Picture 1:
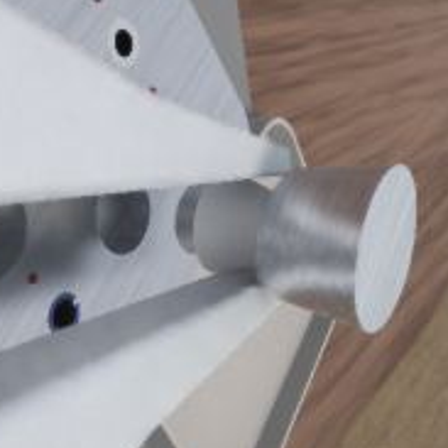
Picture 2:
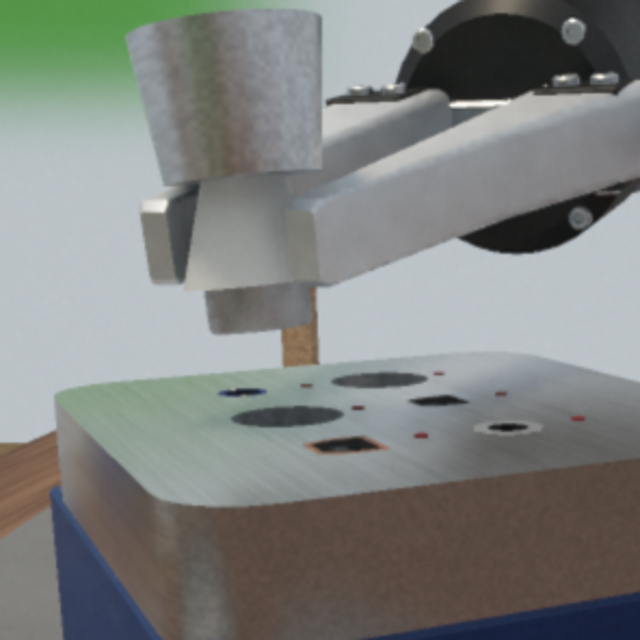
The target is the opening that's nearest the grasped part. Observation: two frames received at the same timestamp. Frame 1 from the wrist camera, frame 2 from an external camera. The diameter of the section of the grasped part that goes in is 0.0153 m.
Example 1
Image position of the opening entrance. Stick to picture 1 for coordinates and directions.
(124,213)
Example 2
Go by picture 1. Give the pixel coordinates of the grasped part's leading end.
(195,217)
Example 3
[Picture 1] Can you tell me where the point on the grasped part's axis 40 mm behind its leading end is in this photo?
(376,244)
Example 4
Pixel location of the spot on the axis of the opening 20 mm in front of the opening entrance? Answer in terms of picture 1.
(204,217)
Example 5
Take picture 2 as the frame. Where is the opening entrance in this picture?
(287,416)
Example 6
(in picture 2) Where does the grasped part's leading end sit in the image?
(261,328)
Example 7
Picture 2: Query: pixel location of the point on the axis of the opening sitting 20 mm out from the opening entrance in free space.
(281,285)
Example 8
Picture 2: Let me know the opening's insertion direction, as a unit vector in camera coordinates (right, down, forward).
[0.02, 0.97, 0.23]
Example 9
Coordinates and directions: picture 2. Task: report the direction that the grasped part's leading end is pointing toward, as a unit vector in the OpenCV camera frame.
[0.10, 0.97, 0.20]
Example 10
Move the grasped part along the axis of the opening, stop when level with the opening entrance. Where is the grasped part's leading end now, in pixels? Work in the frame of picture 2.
(266,422)
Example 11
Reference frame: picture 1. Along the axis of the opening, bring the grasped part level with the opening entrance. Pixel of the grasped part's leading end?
(141,214)
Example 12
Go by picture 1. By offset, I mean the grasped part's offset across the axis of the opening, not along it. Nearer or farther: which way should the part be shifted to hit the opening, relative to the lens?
Nearer
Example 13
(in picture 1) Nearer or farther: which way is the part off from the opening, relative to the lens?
Farther
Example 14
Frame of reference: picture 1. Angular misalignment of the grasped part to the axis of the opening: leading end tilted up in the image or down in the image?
up
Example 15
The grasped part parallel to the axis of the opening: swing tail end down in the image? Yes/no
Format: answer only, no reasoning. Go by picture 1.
no
